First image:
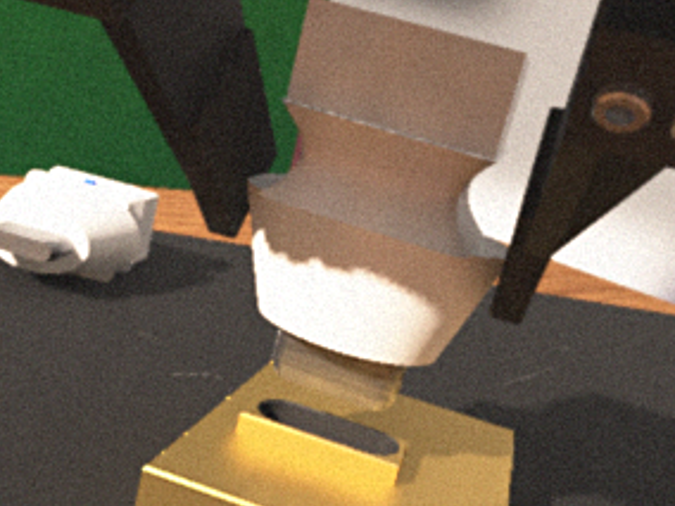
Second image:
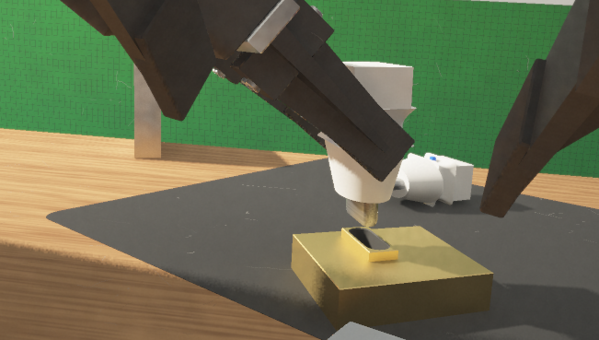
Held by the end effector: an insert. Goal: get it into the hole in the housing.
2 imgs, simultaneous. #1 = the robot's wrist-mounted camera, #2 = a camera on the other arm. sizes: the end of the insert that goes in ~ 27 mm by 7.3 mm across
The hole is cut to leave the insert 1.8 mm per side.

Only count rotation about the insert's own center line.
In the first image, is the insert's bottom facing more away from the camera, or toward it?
away
